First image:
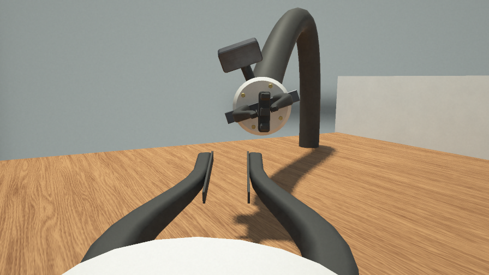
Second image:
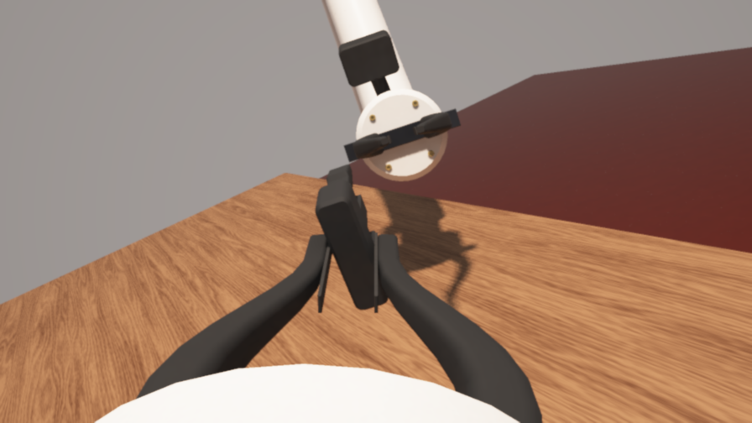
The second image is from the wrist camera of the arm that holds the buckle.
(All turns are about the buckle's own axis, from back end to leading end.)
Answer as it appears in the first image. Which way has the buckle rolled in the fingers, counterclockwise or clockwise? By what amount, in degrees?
19 degrees clockwise
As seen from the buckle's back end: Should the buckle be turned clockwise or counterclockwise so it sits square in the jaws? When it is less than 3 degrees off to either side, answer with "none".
clockwise
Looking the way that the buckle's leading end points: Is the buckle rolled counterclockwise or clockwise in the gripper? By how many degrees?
19 degrees counterclockwise
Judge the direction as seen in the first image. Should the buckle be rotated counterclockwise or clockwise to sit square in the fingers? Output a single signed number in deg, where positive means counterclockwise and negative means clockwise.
+19
